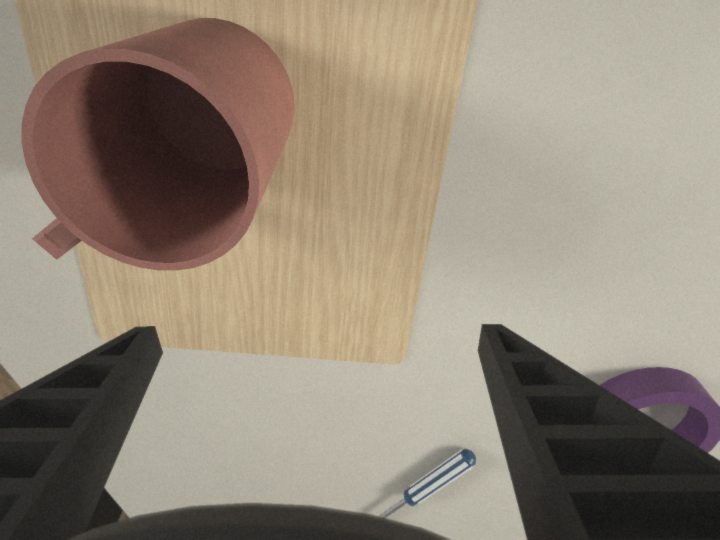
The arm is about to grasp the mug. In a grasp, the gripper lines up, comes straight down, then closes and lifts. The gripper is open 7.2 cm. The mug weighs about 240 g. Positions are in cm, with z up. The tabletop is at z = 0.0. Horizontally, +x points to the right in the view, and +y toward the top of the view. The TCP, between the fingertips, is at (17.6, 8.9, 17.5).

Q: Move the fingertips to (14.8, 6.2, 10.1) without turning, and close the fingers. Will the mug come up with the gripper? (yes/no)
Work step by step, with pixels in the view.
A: Open fingertips: (171, 266) and (357, 264)
Their height above the table: 10.1 cm
Way in: a finger hits the mug at (167, 261).
Answer: no

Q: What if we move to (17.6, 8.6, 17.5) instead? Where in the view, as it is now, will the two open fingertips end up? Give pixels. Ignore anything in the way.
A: (161, 347) and (478, 345)

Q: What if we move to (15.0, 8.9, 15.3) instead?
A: (92, 284) and (365, 282)
